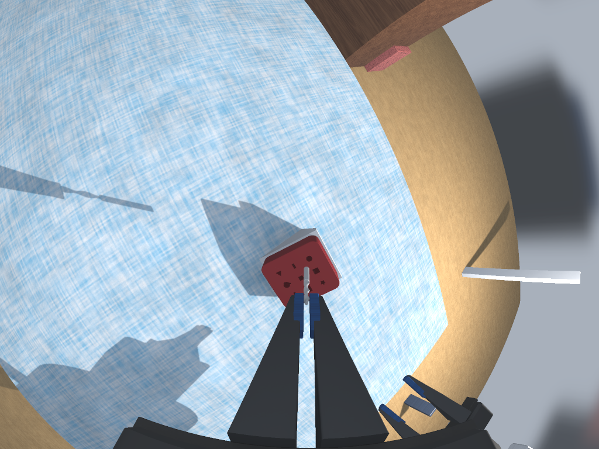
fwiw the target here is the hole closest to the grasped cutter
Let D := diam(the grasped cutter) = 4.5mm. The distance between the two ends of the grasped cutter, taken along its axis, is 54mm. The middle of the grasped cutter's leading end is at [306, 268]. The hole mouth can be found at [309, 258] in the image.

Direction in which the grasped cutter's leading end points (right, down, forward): [0.02, -0.25, 0.97]
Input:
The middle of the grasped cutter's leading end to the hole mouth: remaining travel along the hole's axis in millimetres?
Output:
Can't tell exactly at this size: roughly 8 to 33 mm. A closer look would settle it.
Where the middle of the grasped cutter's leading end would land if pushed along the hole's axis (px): [306, 257]
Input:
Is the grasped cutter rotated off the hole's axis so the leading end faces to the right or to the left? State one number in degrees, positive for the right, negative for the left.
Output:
0
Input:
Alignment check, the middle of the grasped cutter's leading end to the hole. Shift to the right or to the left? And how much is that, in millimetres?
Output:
Right, 2.7 mm
